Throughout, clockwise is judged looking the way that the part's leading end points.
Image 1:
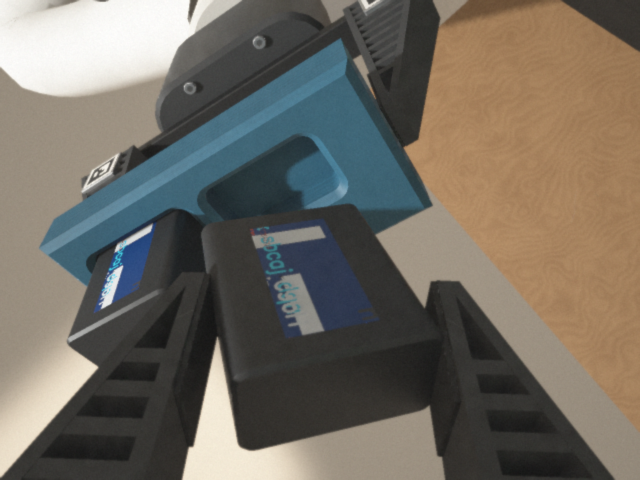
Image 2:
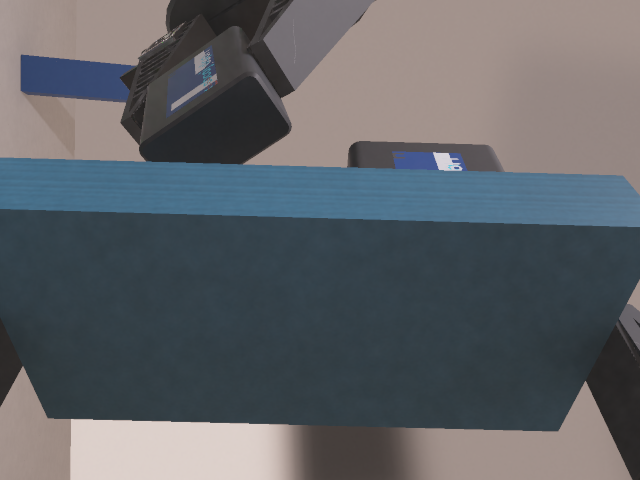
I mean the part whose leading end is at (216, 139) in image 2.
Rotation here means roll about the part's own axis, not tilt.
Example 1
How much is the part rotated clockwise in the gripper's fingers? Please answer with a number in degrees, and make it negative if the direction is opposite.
-1

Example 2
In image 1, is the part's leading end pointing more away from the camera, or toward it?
Away

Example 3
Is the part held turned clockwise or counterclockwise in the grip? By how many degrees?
1 degree counterclockwise
